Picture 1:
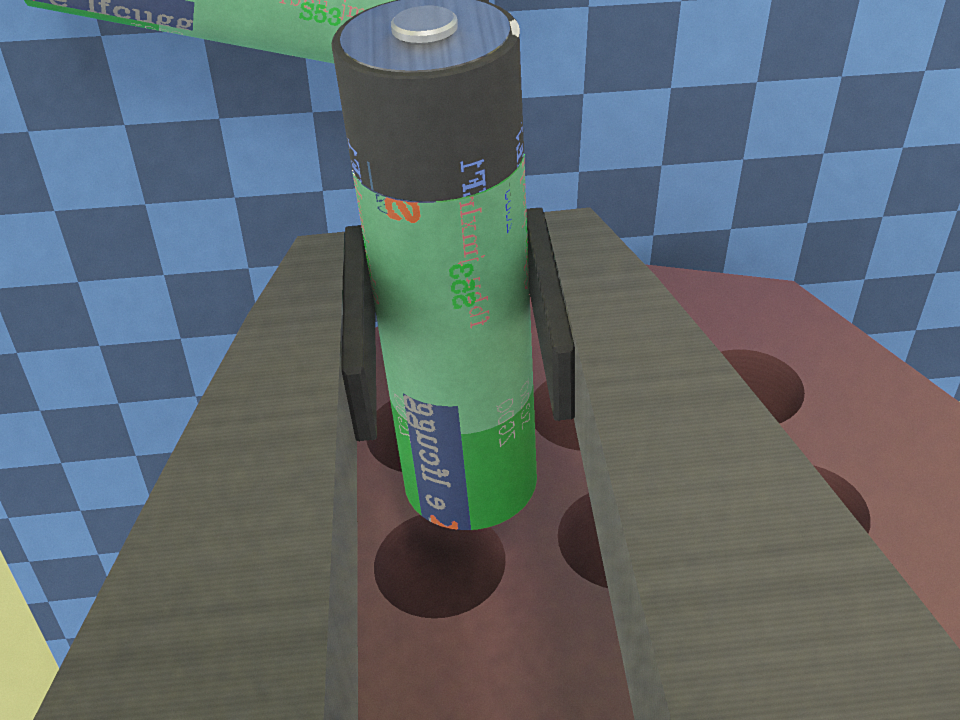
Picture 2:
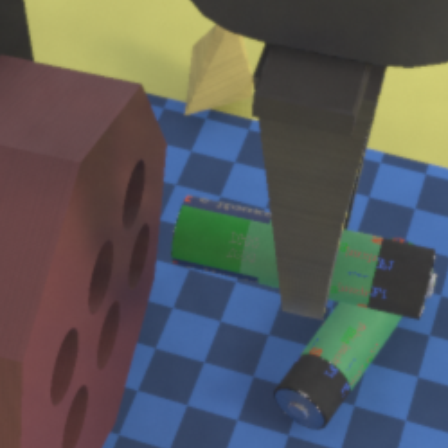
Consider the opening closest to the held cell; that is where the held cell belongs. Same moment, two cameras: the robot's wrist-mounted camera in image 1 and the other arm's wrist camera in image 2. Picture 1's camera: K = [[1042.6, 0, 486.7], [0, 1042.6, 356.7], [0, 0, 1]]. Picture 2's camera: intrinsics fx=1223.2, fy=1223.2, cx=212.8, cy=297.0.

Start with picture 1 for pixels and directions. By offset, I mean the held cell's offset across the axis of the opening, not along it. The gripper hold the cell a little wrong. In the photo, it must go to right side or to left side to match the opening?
Left side
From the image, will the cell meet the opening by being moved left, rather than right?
Yes
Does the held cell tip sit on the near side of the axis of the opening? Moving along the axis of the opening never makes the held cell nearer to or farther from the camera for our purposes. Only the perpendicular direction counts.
no
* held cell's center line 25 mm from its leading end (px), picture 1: [456, 343]
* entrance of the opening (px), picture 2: [134, 195]
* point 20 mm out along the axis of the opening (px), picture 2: [207, 211]
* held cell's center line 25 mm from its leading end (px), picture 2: [274, 250]
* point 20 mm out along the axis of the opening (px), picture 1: [426, 469]
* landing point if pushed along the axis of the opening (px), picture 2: [127, 217]
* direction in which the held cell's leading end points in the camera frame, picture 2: [-0.96, -0.22, 0.15]
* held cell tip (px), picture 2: [180, 229]
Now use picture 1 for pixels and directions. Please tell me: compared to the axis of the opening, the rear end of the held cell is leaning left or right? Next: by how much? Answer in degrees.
0°
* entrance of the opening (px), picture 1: [439, 562]
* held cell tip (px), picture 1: [470, 479]
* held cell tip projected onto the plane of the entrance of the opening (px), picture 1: [477, 544]
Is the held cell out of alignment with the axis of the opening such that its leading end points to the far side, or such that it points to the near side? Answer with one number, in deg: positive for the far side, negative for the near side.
0
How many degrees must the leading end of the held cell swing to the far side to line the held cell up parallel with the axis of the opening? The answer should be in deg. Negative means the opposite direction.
0
